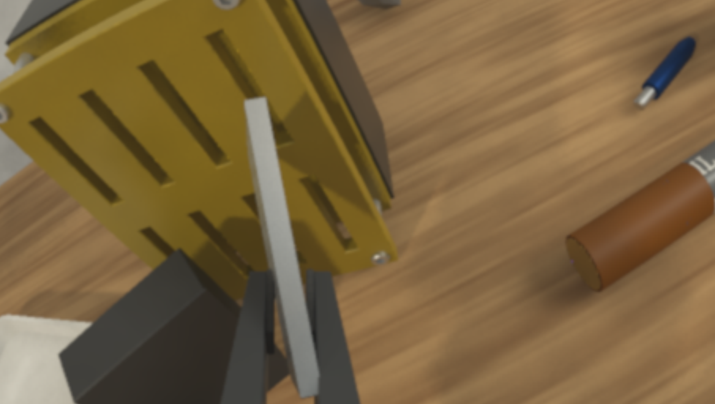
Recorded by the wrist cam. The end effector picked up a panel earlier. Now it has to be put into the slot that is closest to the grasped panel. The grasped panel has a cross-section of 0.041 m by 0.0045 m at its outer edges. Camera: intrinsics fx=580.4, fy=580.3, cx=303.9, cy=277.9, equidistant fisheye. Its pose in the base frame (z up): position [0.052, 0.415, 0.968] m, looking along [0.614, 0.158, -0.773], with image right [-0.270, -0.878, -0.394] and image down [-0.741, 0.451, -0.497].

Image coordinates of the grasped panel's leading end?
(255, 129)
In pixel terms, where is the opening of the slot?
(252, 93)
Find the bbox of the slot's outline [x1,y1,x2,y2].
[204, 30, 293, 147]
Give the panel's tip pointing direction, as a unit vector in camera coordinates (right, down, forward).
[-0.19, -0.98, 0.06]
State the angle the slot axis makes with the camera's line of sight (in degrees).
39 degrees
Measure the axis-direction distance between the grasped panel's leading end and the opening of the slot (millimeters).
13.7 mm
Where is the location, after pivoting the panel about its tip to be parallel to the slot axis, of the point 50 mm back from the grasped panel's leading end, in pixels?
(245, 307)
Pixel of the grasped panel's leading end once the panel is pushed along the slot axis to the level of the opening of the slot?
(257, 94)
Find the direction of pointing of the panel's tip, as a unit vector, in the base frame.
[0.81, -0.27, 0.52]
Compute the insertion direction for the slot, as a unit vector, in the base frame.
[0.96, -0.28, 0.00]
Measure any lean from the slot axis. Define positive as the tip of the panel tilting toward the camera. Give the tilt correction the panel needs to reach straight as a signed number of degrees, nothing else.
-28
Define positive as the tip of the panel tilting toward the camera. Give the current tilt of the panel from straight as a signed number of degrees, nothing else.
28
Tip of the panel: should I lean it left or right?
Right.
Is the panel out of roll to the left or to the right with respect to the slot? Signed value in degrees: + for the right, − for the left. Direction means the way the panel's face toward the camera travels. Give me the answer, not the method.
24
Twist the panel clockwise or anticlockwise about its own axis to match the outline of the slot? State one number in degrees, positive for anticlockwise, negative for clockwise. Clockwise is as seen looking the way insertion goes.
24
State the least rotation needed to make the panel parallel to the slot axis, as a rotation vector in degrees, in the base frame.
[9, 30, 2]
